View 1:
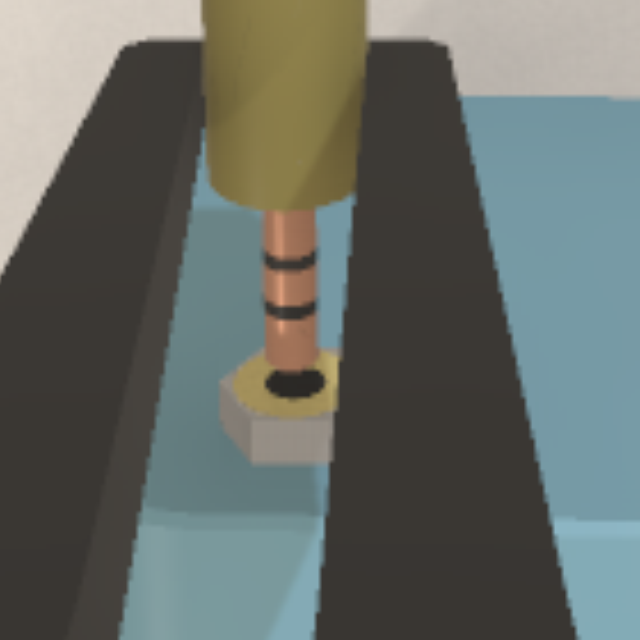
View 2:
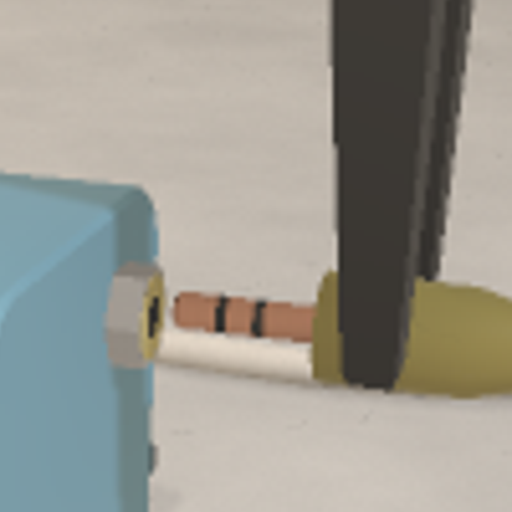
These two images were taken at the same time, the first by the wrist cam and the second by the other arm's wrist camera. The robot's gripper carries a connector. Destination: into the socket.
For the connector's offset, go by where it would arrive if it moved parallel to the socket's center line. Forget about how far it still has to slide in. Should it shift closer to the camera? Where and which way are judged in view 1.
No
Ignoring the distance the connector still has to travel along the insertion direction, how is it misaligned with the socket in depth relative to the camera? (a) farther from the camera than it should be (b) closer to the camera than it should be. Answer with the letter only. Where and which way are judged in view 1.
b
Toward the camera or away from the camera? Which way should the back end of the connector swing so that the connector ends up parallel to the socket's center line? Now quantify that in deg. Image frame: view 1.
0.0 degrees
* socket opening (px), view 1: [295, 382]
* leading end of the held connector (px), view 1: [292, 362]
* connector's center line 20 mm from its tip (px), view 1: [286, 86]
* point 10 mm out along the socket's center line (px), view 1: [292, 248]
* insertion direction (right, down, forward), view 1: [0.00, 0.95, 0.31]
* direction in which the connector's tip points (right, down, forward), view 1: [0.00, 0.95, 0.31]
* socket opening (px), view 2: [152, 317]
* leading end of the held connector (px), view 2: [175, 309]
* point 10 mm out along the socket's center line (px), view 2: [257, 329]
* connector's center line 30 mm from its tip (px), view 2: [495, 345]
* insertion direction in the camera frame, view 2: [-0.95, -0.11, 0.29]
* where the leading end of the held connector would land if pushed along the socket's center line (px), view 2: [153, 306]
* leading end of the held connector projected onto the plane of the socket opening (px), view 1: [293, 391]
